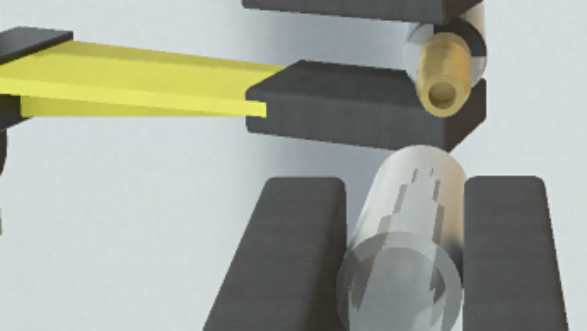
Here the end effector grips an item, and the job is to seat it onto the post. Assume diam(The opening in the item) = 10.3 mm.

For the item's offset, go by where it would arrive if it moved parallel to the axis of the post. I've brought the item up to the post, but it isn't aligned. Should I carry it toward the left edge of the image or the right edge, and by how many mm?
The right edge, 2.0 mm

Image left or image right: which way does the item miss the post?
Image left

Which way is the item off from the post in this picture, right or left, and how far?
Left, 2.0 mm

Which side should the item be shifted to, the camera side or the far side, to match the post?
The camera side, 3.1 mm.

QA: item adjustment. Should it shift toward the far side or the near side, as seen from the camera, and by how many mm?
Near side, 3.1 mm

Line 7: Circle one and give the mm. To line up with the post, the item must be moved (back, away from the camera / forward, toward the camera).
Forward, toward the camera, 3.1 mm

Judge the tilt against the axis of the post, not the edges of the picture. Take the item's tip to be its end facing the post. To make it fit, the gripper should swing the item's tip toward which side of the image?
Left

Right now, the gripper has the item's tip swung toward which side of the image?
Right

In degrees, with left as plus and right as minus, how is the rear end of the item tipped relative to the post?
+1.8°

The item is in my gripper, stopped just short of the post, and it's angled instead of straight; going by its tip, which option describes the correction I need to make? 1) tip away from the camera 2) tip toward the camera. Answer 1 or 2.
2
